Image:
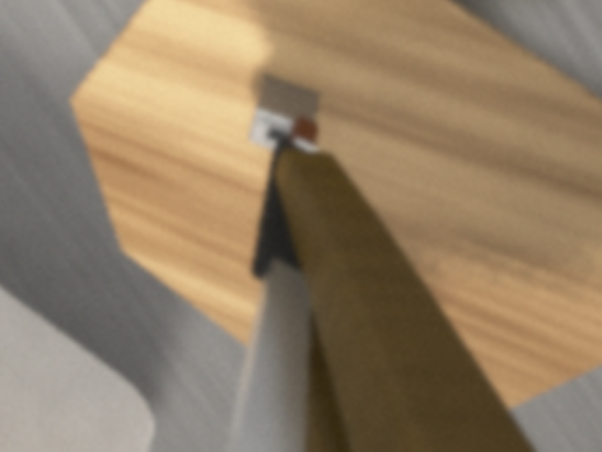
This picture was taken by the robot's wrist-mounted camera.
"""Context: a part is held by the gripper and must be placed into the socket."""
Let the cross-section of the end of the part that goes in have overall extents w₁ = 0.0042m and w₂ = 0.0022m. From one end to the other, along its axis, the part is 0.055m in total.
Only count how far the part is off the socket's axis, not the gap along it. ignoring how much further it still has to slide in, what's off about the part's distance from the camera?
it's too close

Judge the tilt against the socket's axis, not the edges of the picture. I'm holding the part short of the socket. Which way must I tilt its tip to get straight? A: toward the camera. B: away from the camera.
A

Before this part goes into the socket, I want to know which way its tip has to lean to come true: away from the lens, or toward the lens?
Toward the lens

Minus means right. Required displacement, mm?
3.7 mm
